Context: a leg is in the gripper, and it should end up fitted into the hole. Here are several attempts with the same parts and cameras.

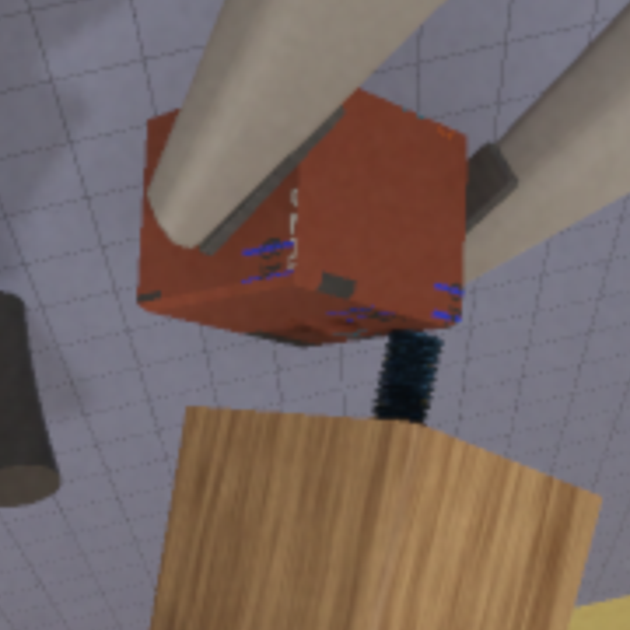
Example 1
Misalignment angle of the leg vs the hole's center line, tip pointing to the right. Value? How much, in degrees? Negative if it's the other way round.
10
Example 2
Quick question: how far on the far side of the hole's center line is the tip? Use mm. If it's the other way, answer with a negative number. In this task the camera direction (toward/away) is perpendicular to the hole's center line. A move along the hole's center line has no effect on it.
1.1
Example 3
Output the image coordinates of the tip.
(416, 336)
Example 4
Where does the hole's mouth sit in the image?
(321, 325)

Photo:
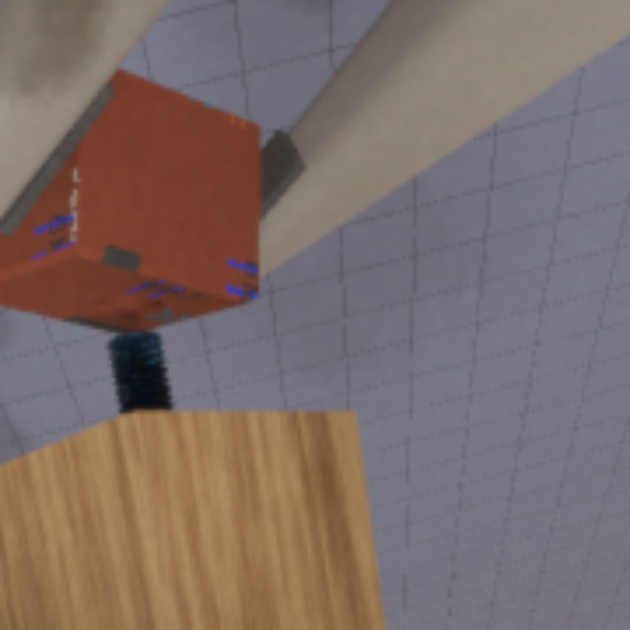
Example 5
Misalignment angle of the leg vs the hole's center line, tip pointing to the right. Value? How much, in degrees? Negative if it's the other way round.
-12
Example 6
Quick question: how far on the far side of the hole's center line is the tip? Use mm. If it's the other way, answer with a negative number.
-2.8
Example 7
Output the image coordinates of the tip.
(134, 338)
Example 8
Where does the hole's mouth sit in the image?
(128, 306)

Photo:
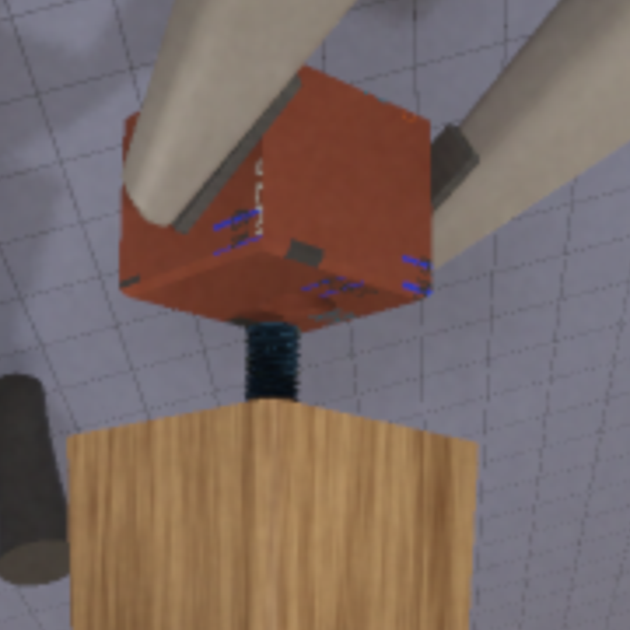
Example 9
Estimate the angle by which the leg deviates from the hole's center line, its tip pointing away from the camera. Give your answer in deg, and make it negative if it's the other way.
-1
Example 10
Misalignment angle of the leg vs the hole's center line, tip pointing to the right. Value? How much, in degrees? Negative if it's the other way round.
0
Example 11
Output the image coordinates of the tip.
(273, 327)
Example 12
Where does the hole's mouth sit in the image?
(298, 305)

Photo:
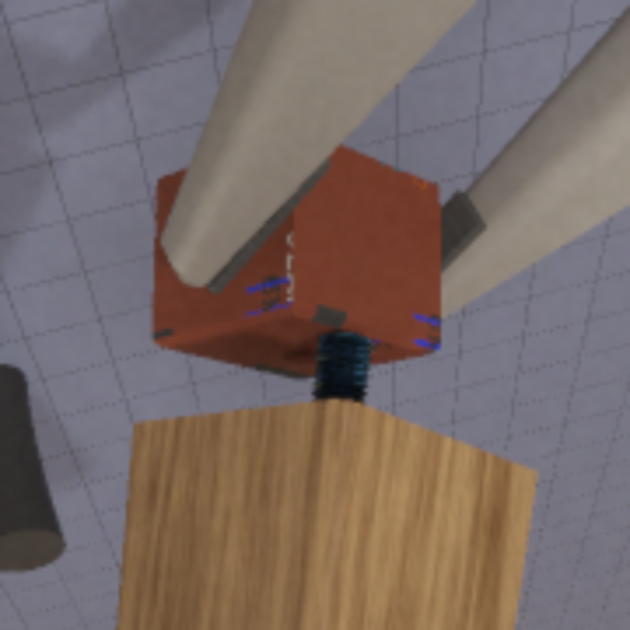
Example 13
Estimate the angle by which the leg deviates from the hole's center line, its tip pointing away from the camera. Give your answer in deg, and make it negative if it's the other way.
2
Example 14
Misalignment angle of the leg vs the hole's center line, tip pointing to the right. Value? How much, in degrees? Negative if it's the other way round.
6
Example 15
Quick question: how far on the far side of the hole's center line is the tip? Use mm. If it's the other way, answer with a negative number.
-9.8
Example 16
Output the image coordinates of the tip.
(346, 339)
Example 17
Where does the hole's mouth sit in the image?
(316, 356)

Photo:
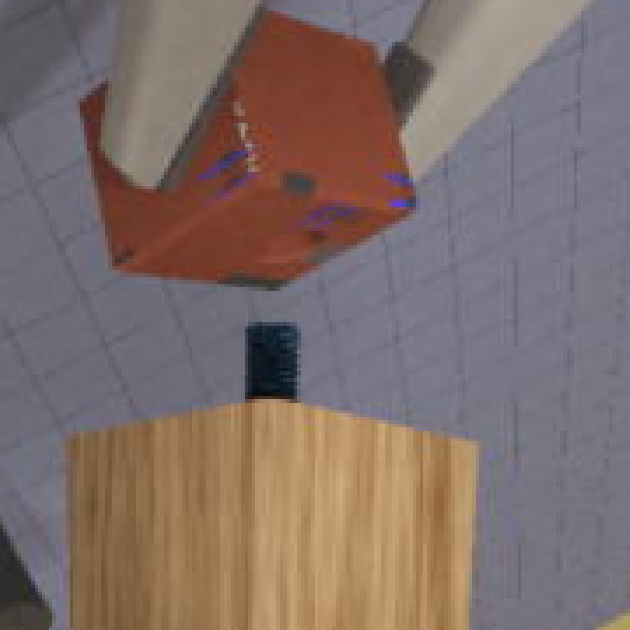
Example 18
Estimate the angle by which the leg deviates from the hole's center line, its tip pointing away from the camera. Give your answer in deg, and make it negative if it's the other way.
-2
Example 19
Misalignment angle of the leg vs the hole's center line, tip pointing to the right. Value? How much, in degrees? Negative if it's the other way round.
14
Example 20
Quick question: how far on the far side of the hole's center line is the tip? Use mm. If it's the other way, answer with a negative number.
0.9
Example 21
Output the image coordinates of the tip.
(273, 327)
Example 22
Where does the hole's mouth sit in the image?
(290, 247)

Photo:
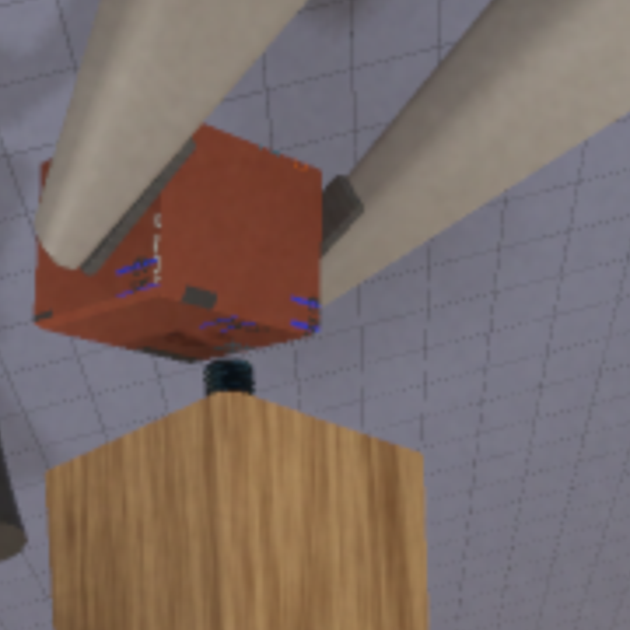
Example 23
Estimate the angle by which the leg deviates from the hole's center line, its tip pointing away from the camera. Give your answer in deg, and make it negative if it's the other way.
11
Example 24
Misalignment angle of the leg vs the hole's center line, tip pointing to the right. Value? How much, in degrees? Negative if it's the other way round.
-3
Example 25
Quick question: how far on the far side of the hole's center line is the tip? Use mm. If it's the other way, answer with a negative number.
1.0
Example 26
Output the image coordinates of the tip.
(228, 367)
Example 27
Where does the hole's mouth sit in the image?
(198, 338)
